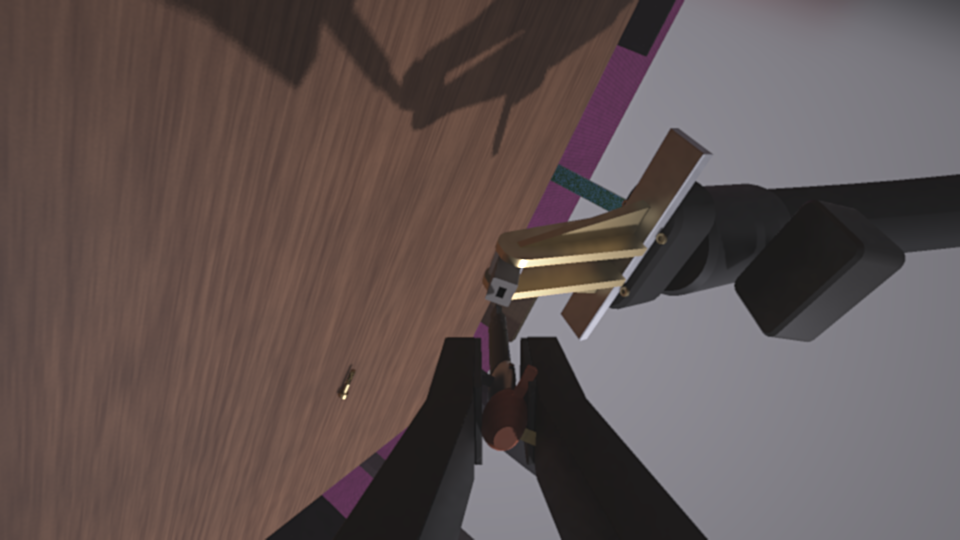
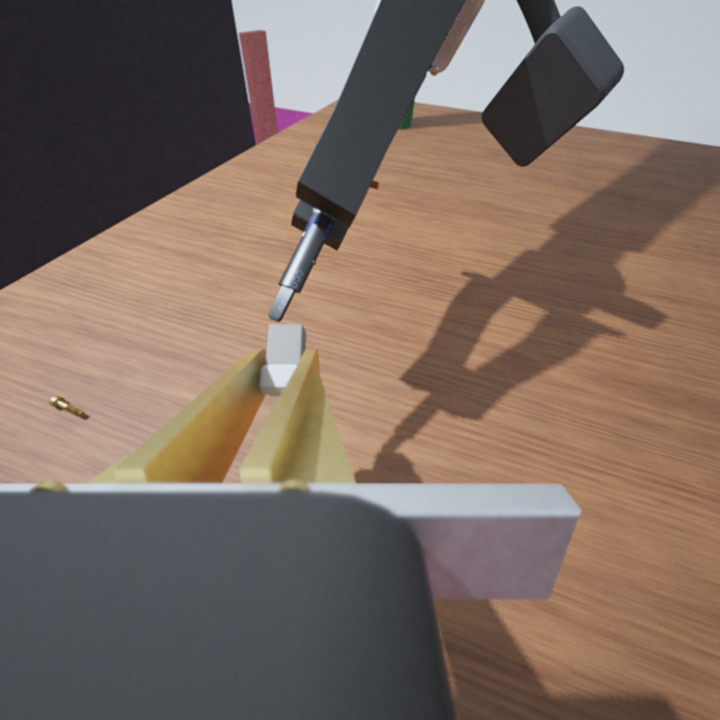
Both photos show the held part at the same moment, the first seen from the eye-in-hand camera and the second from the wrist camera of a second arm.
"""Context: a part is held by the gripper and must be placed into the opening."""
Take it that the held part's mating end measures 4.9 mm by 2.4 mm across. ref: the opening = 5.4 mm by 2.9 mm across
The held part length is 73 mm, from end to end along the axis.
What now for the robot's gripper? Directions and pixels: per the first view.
Tilt the part's tail end 6.7 deg left and 22.0 deg away from the camera, pivoting on its tip. Turn it 7.6 deg counterclockwise, as seen from its tail end. Move the part 0.6 mm right and 5.6 mm towards the camera. Then guide it straight in.

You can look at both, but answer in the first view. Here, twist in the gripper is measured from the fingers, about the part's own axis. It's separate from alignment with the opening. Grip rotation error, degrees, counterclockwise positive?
-26.1°

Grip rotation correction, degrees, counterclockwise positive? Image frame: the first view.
+26.1°

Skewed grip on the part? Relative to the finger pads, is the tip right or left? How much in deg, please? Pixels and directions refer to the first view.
0.0 deg

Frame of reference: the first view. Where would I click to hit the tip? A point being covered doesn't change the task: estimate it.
(495, 309)

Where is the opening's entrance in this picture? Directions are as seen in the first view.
(501, 292)

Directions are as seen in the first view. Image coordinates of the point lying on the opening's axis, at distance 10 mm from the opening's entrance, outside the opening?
(497, 310)

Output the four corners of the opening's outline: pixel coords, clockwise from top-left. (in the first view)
(499, 286), (506, 288), (502, 298), (495, 296)

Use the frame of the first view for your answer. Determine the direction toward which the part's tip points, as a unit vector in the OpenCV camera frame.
[0.00, -0.32, 0.95]

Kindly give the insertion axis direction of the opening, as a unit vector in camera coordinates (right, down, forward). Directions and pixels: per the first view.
[0.18, -0.62, 0.76]

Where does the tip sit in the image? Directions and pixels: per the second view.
(273, 319)

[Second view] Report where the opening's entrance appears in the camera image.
(288, 329)

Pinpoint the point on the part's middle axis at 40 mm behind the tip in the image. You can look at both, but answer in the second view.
(318, 229)

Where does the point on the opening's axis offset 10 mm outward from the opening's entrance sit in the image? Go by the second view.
(290, 304)

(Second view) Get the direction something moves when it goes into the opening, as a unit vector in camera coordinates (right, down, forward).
[0.00, 0.96, -0.26]

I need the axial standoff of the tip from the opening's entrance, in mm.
3.5 mm

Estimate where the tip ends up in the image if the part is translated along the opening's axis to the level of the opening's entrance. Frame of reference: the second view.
(272, 328)

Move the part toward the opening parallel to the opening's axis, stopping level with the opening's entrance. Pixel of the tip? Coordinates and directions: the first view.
(497, 302)

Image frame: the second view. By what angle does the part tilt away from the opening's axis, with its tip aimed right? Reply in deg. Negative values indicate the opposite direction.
-20.9

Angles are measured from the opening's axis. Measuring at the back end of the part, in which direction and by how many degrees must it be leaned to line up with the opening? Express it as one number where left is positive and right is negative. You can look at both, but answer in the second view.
+20.9°
